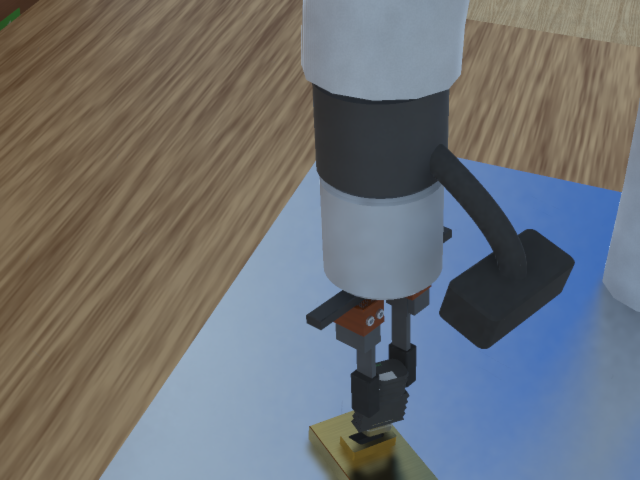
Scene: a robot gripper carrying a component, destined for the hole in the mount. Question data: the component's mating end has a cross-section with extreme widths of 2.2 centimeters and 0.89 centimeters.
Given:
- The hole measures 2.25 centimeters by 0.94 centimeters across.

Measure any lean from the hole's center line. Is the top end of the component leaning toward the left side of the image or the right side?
Right side
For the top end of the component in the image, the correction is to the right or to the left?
left
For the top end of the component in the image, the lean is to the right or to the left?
right
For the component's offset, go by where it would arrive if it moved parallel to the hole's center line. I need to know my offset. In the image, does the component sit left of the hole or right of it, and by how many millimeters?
Right of it, 3.9 mm
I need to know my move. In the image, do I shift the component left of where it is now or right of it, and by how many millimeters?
Left of it, 3.9 mm
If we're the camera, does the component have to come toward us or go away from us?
toward us
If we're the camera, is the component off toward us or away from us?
away from us
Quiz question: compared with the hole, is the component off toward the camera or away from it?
Away from it
